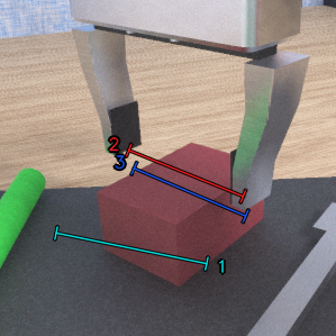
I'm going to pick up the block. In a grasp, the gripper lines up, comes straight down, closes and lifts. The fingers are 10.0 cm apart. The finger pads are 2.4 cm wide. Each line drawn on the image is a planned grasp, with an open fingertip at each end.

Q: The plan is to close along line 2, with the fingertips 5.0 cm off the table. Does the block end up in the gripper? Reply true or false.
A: false
